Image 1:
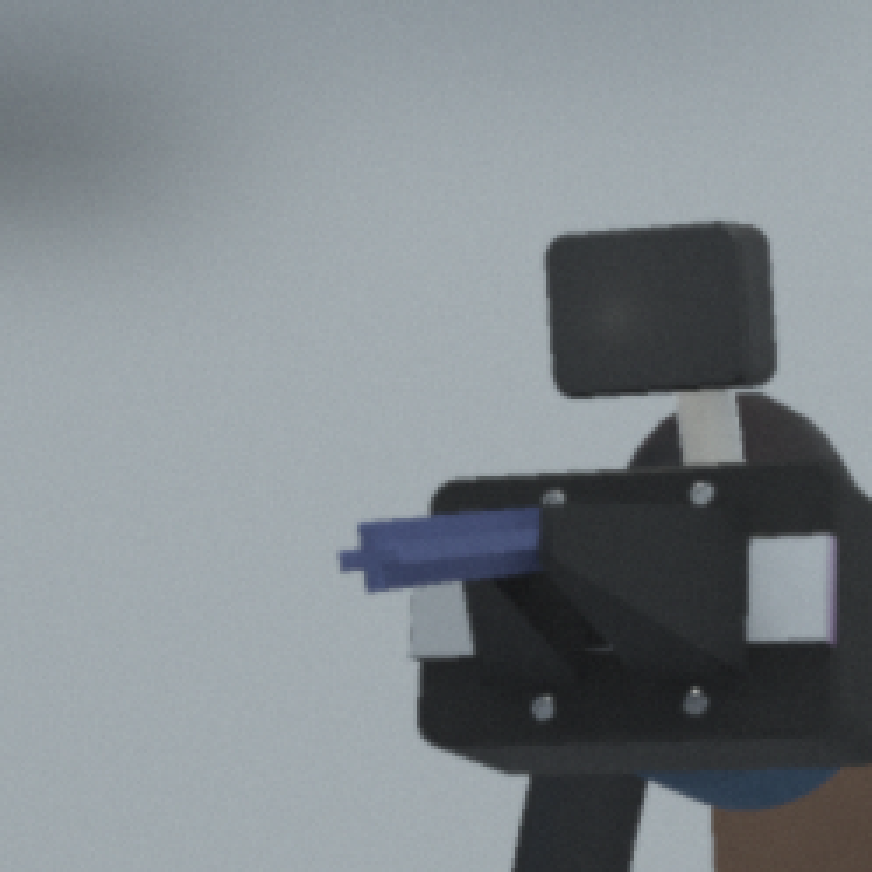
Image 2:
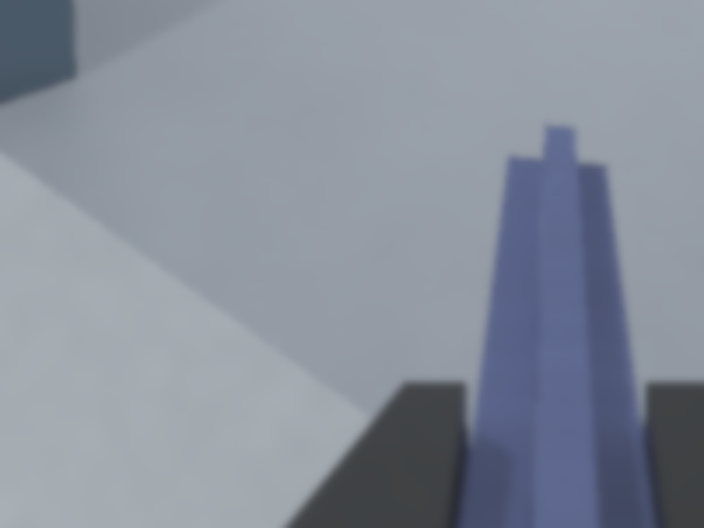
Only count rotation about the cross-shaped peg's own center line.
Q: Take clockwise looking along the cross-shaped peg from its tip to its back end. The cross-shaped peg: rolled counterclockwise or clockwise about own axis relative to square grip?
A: Counterclockwise
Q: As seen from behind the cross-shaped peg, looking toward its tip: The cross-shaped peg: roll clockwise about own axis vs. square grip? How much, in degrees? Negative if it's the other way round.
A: 5
